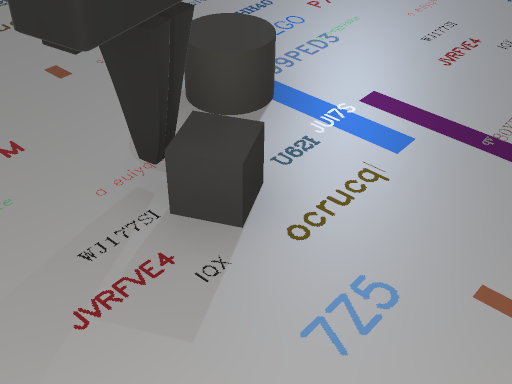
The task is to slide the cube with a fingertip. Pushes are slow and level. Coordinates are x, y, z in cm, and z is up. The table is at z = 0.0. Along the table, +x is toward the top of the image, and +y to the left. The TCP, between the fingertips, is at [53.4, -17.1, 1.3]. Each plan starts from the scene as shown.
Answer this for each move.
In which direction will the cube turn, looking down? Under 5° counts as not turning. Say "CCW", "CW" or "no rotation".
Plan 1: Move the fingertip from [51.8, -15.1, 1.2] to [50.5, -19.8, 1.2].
CCW
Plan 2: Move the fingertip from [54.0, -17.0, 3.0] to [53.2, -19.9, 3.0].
CW
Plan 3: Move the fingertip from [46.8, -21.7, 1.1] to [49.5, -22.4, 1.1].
CCW
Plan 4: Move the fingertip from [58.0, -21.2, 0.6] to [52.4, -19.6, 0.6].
CCW
